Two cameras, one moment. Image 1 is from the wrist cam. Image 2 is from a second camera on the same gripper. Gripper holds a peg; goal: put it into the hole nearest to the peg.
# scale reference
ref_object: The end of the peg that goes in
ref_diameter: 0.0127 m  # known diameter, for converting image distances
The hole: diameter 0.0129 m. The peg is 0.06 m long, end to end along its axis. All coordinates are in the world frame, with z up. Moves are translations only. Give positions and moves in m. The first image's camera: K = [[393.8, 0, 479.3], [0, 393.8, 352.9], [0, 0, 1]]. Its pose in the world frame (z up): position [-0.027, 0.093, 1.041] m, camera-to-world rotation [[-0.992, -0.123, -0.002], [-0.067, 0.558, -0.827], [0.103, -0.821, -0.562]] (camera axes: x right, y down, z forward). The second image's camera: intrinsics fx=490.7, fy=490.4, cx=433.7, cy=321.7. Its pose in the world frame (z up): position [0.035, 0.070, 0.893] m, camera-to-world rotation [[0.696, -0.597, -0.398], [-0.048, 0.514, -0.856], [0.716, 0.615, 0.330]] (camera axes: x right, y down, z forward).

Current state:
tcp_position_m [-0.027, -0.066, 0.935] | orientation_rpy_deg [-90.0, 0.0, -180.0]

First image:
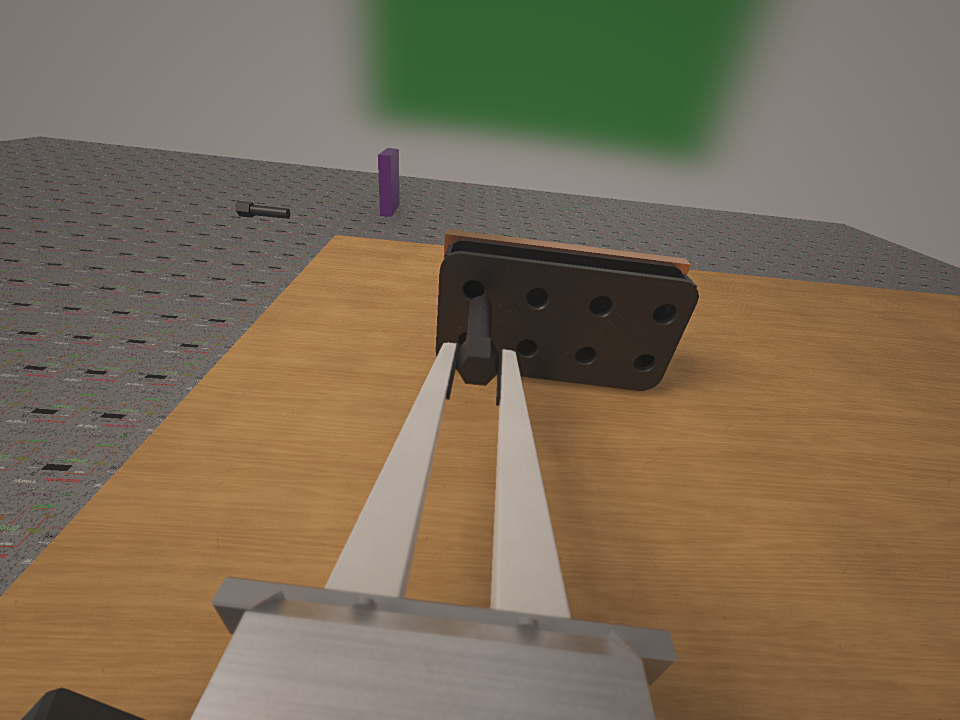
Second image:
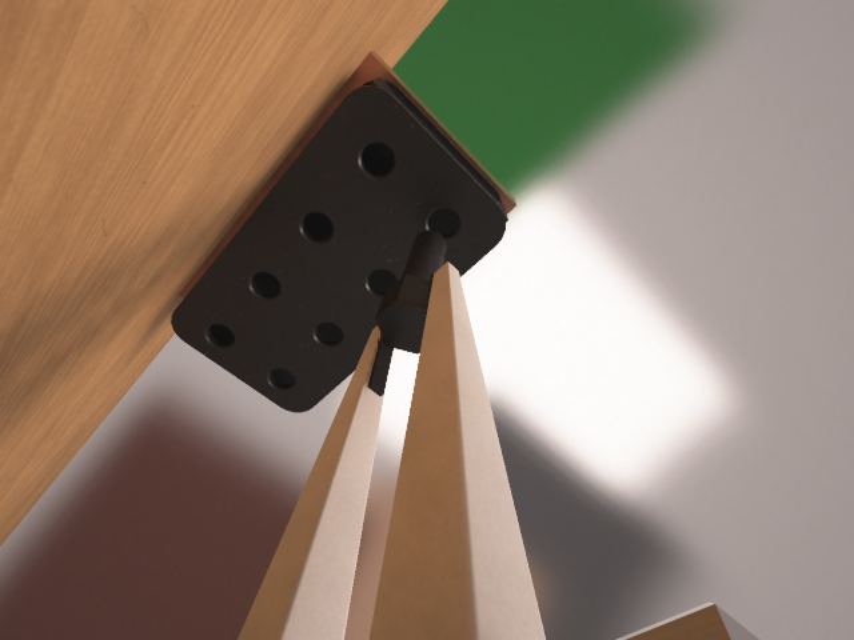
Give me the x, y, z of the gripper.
[-0.027, -0.066, 0.935]
